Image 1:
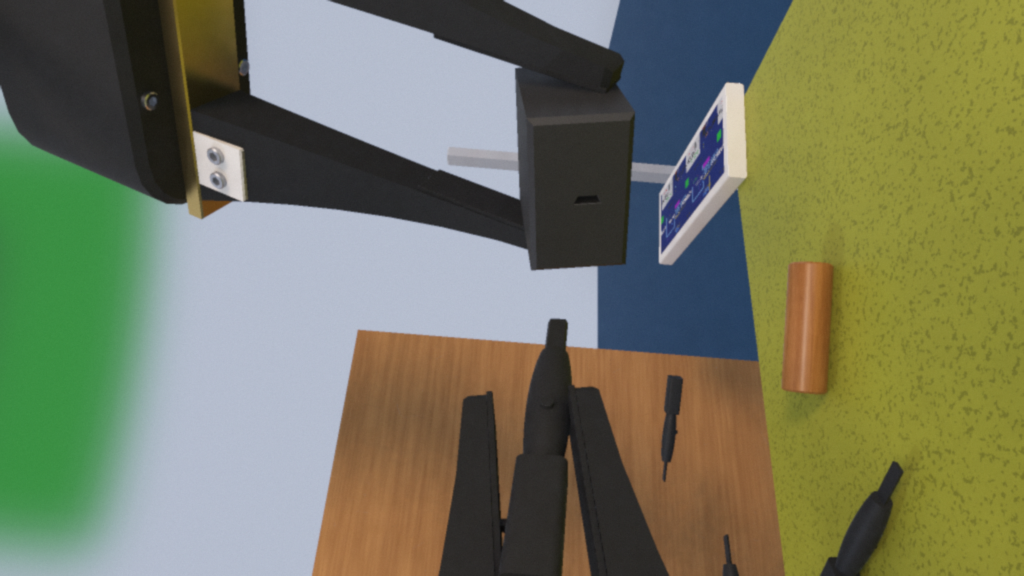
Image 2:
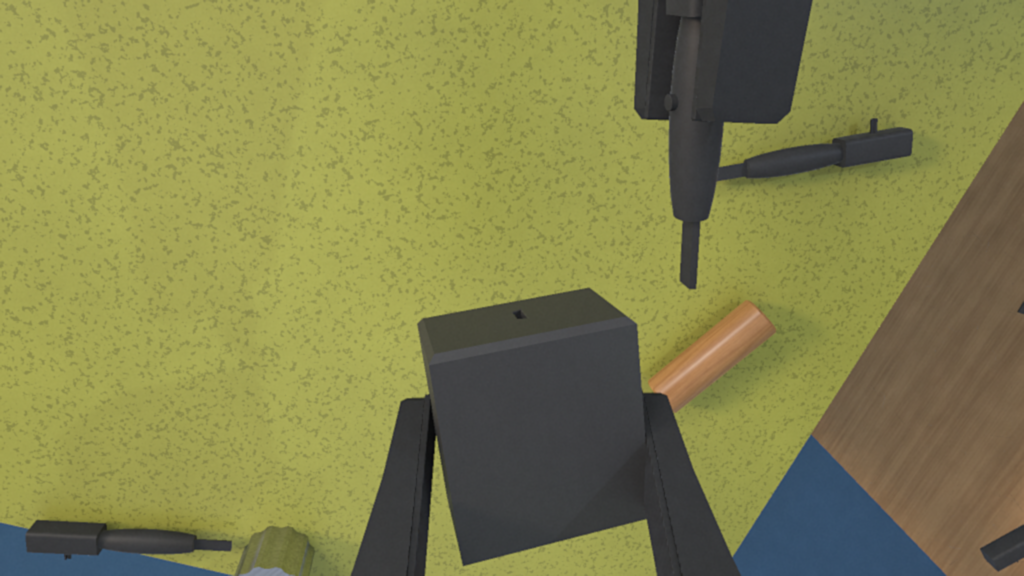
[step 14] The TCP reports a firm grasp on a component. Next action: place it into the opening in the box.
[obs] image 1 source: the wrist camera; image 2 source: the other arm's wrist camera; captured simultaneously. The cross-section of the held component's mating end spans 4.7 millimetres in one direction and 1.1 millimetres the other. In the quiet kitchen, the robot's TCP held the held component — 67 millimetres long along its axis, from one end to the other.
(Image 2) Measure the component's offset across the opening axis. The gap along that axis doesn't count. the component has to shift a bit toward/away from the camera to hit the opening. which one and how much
toward, 3.3 mm
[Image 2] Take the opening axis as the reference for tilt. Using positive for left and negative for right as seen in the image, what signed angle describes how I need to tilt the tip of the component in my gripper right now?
-3.9°
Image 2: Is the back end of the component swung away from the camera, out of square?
No
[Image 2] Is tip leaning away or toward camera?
away
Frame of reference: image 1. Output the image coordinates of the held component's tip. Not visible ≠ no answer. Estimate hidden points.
(558, 320)
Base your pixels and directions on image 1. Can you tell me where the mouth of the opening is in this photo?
(587, 199)
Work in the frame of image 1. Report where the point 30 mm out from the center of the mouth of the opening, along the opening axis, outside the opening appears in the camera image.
(614, 275)
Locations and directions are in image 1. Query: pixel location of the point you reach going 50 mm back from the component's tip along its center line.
(539, 497)
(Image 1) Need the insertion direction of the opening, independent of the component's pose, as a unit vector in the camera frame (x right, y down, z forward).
[-0.06, -0.54, 0.84]
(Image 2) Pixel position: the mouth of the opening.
(519, 314)
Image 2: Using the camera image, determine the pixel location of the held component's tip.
(687, 284)
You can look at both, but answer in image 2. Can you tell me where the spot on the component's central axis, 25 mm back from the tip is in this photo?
(694, 144)
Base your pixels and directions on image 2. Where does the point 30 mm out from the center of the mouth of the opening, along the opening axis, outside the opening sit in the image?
(498, 143)
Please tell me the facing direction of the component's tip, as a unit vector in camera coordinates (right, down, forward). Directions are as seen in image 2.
[0.07, 0.89, 0.44]
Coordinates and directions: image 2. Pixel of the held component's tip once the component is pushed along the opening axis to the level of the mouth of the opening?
(687, 294)
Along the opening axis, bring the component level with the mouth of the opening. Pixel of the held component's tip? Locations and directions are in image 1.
(557, 315)
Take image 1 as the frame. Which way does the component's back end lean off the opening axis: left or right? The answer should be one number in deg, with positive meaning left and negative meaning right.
10.1
